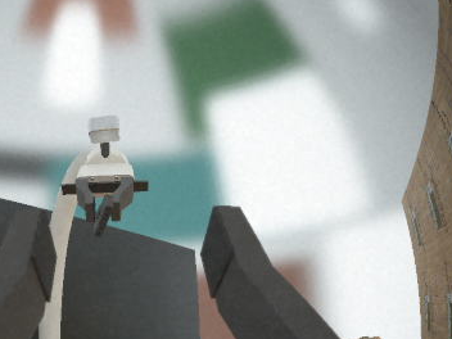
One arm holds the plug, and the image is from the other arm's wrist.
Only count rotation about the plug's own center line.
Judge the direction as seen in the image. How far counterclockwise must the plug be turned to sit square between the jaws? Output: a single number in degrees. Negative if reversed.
24
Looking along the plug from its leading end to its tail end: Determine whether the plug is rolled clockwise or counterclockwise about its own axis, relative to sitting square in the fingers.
clockwise
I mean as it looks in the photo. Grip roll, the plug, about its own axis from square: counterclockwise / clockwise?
clockwise
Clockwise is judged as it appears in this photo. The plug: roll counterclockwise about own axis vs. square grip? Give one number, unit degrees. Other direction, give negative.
-24
